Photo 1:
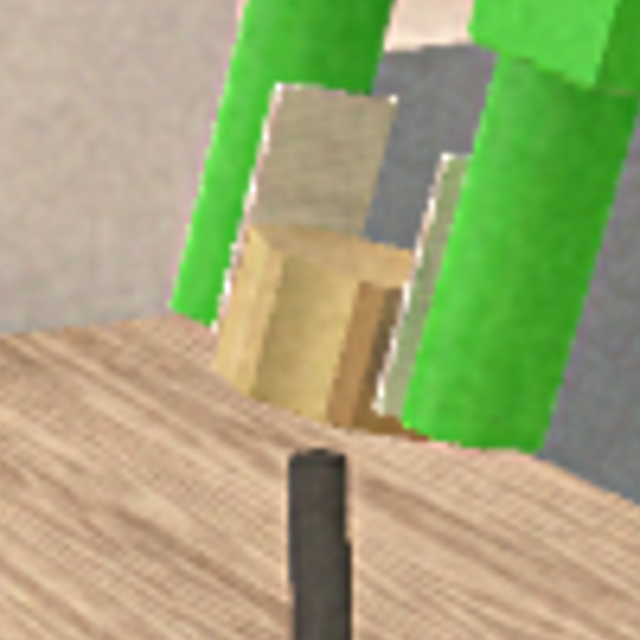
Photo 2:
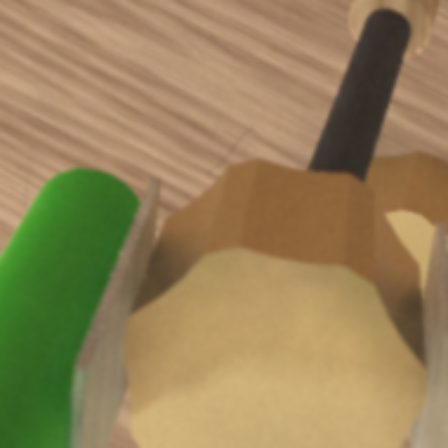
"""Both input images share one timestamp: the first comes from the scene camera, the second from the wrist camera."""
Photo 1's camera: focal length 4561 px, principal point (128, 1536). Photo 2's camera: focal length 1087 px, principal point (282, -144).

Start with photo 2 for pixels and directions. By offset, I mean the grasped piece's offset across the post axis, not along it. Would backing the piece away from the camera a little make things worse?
No
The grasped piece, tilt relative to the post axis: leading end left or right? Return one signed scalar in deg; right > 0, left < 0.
-7
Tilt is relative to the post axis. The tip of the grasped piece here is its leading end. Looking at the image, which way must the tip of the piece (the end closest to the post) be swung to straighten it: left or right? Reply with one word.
right
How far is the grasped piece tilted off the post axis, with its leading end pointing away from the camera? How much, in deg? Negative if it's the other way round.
14
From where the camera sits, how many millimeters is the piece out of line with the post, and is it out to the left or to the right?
1.6 mm, to the left
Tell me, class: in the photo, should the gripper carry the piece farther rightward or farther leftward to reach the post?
It should carry it farther rightward.
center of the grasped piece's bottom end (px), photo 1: (331, 402)
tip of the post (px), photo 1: (317, 455)
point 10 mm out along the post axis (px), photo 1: (316, 380)
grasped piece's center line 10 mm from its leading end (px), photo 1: (351, 328)
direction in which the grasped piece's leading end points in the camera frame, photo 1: [-0.24, 0.87, 0.42]
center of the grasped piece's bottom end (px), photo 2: (285, 279)
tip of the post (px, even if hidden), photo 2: (304, 265)
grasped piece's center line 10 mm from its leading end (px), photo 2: (278, 331)
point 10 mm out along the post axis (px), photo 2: (283, 324)
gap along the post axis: 6.4 mm
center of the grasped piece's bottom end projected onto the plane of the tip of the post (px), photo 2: (299, 242)
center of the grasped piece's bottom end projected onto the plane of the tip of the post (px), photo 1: (332, 449)
